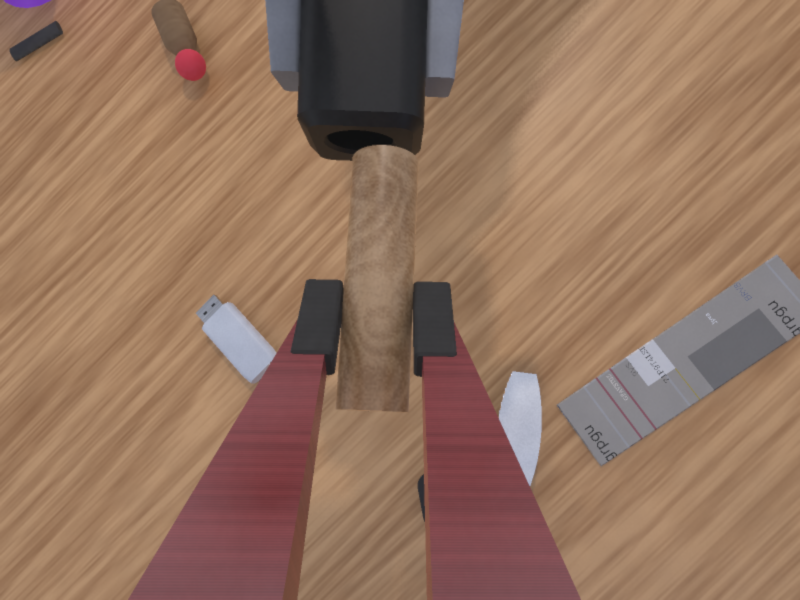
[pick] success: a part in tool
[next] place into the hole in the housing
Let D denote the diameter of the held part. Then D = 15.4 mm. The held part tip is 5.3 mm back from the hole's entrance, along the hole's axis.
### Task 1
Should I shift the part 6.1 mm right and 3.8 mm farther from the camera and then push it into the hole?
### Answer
Not yet. That move goes the wrong way. Tilt the part's rear end 10.0 degrees farther from the camera, pivoting on its tip. Shift the part 6.1 mm left and 3.8 mm farther from the camera. Then guide it straight in.
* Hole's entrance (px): [360, 143]
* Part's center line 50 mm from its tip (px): [373, 377]
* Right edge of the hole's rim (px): [392, 145]
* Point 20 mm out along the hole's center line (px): [357, 226]
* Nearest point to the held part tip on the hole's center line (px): [359, 165]
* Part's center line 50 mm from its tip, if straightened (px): [379, 377]
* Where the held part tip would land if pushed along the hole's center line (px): [386, 139]
